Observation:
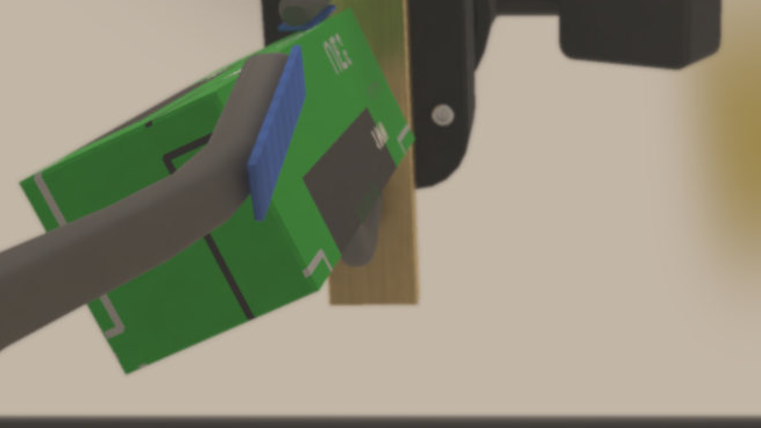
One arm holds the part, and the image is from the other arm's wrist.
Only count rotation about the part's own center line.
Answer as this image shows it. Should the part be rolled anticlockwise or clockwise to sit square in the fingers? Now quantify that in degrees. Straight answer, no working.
24° clockwise

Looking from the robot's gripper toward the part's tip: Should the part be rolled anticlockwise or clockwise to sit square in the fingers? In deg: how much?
24° anticlockwise

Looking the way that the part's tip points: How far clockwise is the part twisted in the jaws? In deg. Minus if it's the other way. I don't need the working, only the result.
24

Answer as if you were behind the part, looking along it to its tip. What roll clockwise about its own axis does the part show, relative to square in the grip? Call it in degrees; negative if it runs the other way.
24
